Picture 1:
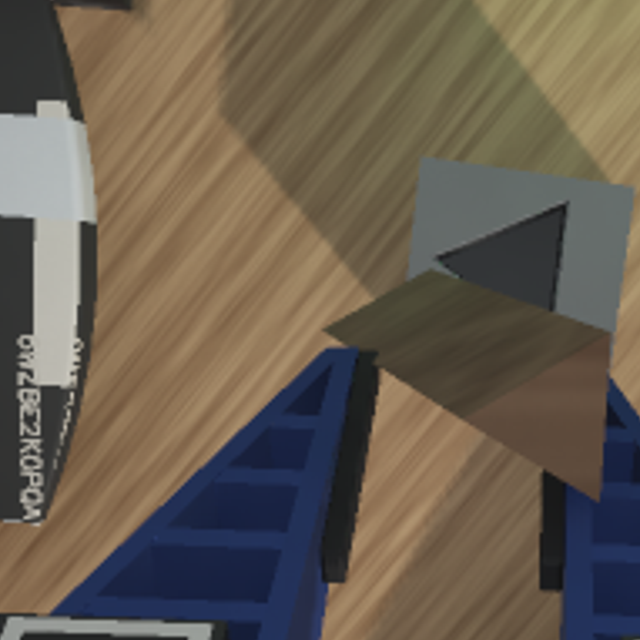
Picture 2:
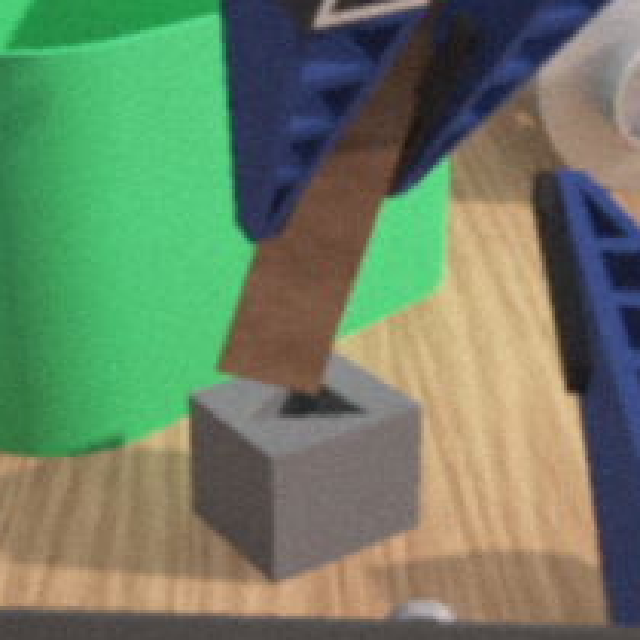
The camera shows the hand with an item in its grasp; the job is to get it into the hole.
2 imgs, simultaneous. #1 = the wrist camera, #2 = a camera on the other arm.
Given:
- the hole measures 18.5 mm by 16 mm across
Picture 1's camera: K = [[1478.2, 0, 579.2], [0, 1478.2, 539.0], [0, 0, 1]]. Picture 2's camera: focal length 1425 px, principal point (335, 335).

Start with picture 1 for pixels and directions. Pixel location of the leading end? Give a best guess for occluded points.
(392, 330)
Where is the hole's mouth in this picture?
(516, 268)
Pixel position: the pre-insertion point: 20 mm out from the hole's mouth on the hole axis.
(517, 265)
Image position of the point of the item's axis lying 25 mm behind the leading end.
(452, 362)
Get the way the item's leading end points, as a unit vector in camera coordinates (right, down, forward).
[-0.36, -0.26, 0.89]
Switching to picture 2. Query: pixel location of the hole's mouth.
(303, 399)
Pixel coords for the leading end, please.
(260, 372)
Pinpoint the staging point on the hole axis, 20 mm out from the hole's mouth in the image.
(303, 280)
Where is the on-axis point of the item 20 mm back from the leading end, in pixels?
(304, 240)
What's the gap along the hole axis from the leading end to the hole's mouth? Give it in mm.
13 mm
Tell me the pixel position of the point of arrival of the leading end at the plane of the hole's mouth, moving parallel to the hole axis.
(262, 450)
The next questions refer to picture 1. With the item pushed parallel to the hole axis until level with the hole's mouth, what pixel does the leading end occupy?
(400, 328)
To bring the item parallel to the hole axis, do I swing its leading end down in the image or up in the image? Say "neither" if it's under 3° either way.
down
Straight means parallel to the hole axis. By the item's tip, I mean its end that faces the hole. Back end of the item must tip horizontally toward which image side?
Left
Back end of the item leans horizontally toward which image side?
Right
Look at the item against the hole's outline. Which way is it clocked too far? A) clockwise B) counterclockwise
B
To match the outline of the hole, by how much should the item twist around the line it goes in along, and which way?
Clockwise, 5°.
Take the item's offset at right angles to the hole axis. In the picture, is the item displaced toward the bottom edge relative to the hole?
Yes
